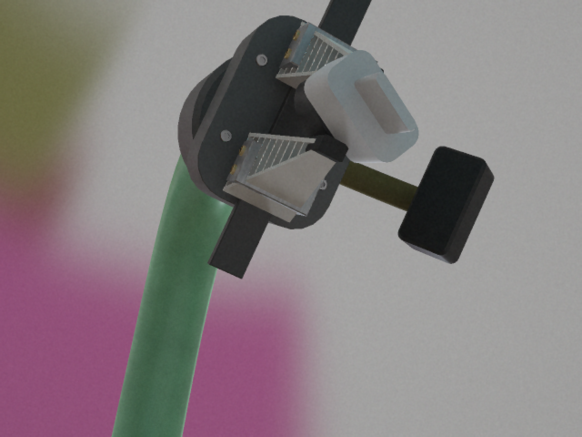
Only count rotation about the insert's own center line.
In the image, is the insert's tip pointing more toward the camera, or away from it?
Toward
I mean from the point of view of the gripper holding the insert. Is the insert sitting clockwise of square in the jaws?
No
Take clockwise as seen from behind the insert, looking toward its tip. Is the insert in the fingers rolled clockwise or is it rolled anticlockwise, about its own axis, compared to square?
Anticlockwise
